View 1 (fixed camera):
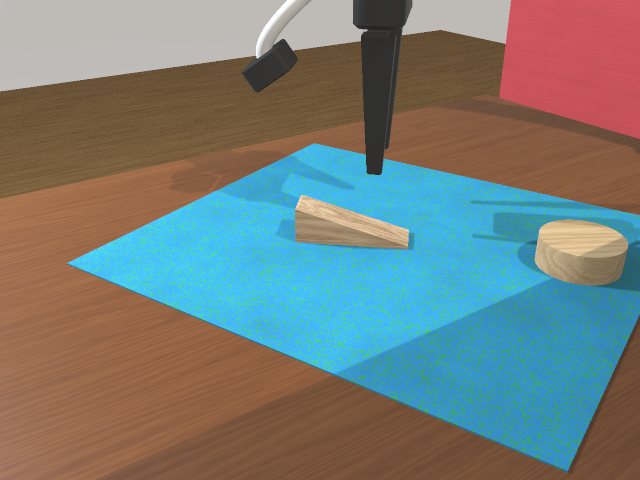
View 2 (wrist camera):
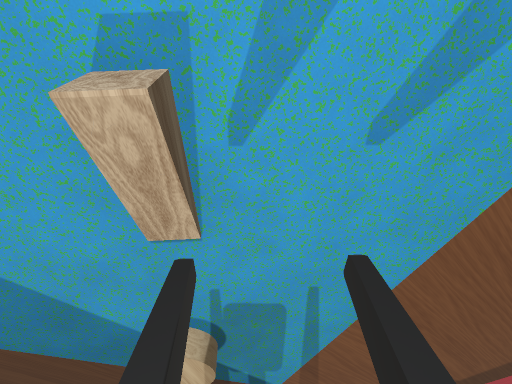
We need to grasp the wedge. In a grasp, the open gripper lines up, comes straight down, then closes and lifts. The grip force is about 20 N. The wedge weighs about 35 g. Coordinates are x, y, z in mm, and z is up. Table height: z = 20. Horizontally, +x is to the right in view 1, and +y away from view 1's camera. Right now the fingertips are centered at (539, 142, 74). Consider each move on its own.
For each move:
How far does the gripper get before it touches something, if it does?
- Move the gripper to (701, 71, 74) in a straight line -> All the way
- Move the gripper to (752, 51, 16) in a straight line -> About 145 mm
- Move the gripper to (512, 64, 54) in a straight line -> All the way
